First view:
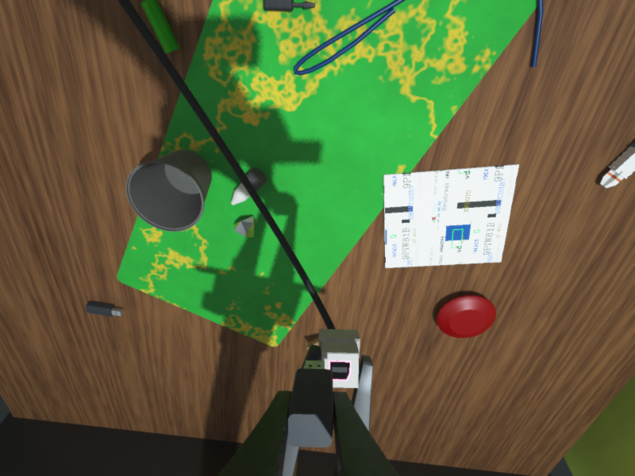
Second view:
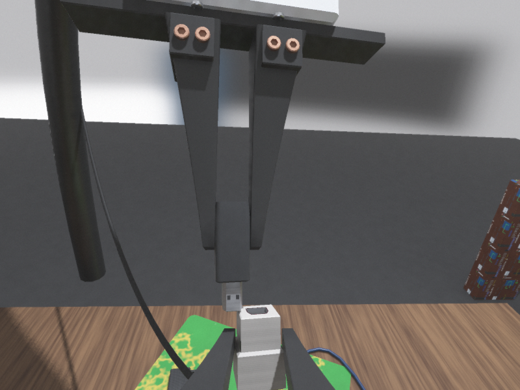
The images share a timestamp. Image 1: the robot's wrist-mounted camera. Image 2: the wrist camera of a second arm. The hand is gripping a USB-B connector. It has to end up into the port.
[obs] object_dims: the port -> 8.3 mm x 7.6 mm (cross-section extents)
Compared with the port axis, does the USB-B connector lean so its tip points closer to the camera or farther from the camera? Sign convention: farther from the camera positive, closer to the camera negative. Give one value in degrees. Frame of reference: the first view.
0

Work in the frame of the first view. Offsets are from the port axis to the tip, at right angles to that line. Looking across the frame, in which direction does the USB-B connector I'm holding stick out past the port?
To the left.

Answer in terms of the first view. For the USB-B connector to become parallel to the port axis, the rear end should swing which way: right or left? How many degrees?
0°
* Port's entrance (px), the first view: (339, 370)
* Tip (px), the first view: (315, 368)
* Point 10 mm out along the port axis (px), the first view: (340, 381)
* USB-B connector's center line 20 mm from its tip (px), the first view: (313, 391)
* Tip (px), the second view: (232, 308)
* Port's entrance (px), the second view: (257, 310)
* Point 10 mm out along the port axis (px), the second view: (257, 286)
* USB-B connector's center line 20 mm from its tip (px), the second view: (232, 260)
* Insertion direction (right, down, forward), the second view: [0.01, 1.00, -0.05]
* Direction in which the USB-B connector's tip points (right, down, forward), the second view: [0.01, 1.00, -0.05]
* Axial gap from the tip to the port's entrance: 1.3 mm
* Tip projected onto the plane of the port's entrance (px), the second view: (232, 311)
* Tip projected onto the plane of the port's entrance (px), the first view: (315, 367)

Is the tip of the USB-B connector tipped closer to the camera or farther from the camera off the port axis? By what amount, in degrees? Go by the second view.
0°

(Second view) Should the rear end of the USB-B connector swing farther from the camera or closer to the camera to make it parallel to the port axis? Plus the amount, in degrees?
0°
